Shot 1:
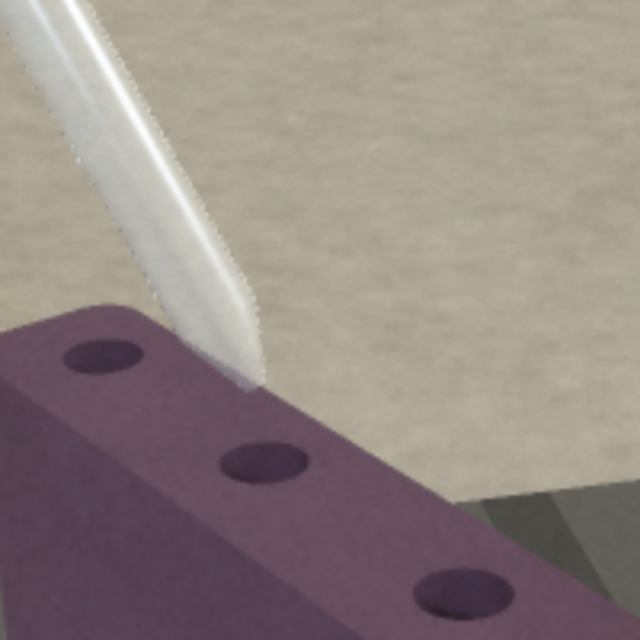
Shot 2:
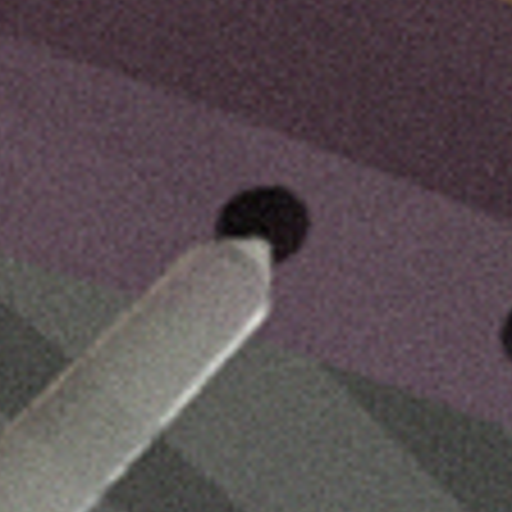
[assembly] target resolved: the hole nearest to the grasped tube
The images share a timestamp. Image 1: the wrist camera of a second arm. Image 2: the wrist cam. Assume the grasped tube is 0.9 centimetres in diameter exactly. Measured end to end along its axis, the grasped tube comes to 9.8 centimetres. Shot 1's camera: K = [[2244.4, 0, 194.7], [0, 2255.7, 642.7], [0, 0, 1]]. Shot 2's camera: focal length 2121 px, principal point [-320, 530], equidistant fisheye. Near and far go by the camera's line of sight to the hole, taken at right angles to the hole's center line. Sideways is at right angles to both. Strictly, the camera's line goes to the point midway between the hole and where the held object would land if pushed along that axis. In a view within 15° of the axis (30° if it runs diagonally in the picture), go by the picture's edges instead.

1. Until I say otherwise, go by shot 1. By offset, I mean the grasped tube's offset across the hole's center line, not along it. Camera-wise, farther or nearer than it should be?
Farther

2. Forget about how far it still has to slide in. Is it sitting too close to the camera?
No

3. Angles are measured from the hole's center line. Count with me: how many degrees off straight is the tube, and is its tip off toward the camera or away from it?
23 degrees, toward the camera.

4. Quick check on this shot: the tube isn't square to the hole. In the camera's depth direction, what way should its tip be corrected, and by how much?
Away from the camera, 23°

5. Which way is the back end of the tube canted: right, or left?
It's canted left.

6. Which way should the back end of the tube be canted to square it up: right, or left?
It should be canted right.

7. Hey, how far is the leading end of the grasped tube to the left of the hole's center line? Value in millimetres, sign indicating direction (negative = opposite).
0.4
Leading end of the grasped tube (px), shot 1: [257, 388]
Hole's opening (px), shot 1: [264, 462]
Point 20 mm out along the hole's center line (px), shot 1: [255, 283]
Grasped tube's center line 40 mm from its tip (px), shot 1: [61, 43]
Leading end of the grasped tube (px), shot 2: [259, 249]
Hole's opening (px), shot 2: [262, 227]
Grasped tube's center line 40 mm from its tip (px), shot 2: [55, 459]
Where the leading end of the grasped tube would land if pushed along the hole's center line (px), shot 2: [245, 209]
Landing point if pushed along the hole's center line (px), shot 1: [260, 450]

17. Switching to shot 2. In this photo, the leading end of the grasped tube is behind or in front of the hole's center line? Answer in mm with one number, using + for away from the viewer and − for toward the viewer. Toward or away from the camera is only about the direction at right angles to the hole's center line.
-2.6

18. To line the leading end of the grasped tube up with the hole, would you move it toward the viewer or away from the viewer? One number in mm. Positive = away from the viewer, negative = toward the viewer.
2.6

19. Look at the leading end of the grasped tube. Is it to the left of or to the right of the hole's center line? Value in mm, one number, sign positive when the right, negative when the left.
-1.0

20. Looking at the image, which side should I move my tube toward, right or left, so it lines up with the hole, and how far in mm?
Right, 1.0 mm
